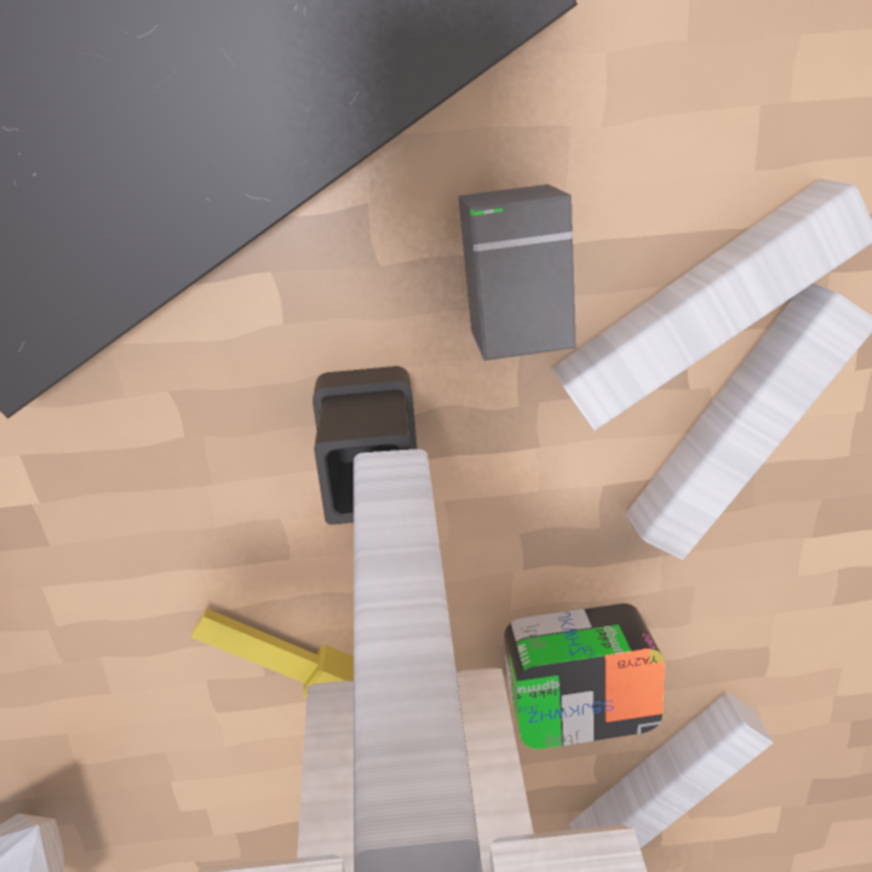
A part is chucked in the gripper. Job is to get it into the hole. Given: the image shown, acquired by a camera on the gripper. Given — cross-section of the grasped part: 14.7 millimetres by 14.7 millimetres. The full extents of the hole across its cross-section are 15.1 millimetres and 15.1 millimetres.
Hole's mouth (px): x=366, y=481
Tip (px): x=392, y=479
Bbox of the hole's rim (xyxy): [324, 444, 405, 516]
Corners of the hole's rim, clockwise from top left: x=324, y=452, x=399, y=444, x=405, y=508, x=334, y=516
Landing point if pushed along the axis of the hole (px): x=392, y=475
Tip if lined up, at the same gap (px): x=366, y=484
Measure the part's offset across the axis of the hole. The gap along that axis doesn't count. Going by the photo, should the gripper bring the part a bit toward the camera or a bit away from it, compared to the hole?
A bit away from the camera, 1 mm.
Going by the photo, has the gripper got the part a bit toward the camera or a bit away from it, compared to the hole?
A bit toward the camera, 1 mm.
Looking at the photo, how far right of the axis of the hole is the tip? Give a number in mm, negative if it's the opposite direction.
5
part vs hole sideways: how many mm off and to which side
5 mm, right
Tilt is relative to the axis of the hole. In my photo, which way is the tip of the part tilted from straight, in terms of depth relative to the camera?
Toward the camera
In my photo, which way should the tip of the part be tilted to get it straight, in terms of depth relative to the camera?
Away from the camera
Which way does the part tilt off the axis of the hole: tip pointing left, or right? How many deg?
0°
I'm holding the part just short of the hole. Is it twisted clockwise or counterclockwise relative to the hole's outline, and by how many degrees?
Clockwise, 2 degrees.
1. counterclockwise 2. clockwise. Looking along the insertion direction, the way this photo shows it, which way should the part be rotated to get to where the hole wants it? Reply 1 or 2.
1
